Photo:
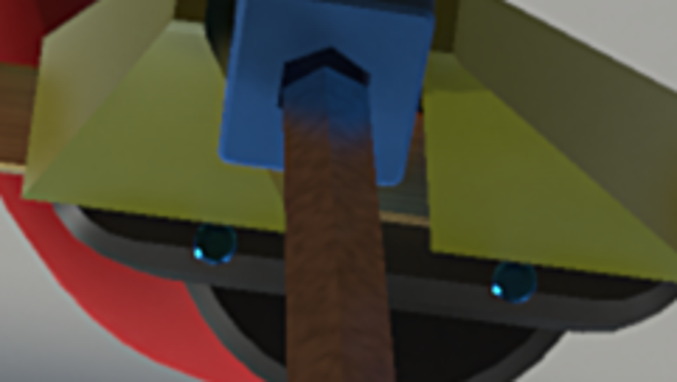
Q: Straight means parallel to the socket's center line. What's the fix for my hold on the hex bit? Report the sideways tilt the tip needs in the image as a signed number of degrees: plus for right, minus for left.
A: 2°
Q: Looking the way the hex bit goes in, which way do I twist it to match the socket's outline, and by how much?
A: Clockwise, 9°
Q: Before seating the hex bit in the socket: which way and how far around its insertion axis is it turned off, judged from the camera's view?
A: counterclockwise 9°
